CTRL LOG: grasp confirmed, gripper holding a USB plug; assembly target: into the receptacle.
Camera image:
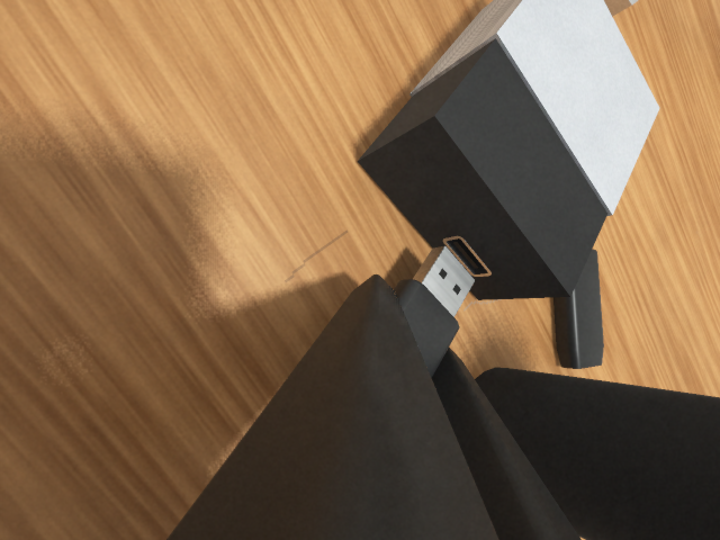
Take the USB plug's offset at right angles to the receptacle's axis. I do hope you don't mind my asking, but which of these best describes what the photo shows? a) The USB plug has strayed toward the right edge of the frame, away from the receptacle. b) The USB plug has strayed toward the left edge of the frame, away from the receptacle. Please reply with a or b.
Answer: b
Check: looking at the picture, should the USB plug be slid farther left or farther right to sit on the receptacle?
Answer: Farther right
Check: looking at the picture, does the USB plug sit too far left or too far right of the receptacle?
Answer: Too far left
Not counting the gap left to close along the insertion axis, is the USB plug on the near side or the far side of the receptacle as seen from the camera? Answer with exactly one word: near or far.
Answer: near
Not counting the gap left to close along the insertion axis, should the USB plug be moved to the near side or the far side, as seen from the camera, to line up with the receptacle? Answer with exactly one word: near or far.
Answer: far
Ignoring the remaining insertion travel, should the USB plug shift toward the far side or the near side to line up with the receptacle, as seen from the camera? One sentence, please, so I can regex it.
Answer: It should shift toward the far side.
